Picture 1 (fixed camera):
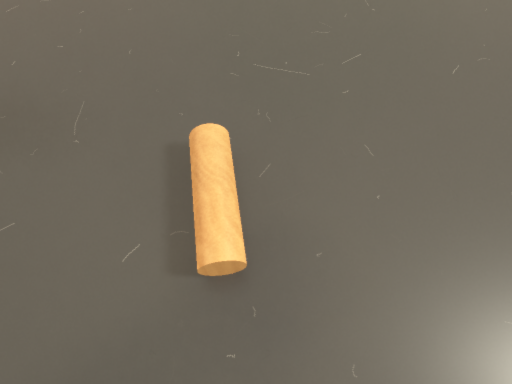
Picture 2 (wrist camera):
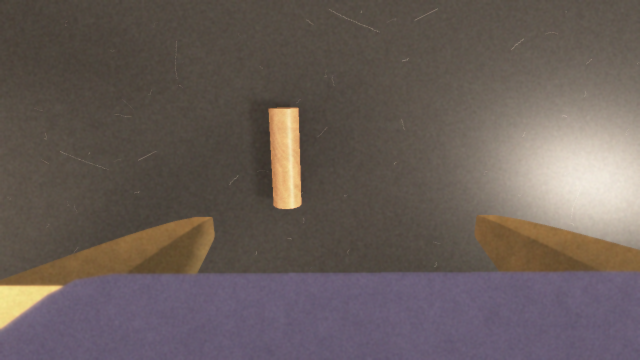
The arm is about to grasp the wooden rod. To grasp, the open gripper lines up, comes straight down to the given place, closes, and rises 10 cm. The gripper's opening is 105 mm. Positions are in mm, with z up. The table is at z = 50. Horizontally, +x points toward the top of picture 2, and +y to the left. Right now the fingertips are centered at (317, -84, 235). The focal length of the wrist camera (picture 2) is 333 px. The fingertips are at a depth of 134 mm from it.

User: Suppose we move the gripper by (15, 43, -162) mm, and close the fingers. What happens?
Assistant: It slips out of the fingers as they lift.
